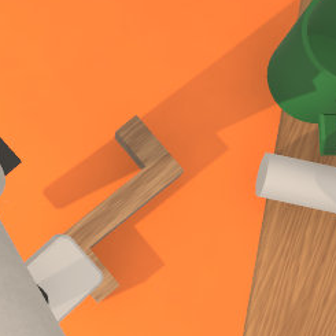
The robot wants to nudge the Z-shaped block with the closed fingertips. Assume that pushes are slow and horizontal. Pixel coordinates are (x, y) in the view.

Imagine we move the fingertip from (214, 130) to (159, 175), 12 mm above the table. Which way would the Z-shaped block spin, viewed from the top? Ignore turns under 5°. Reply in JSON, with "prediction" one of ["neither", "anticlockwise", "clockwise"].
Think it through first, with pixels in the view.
In the view, it goes mostly left.
The center of mass is at (117, 208).
The push's line passes through the center of mass.
Pushing left, through the center of mass, slides it with almost no turn.
Answer: {"prediction": "neither"}
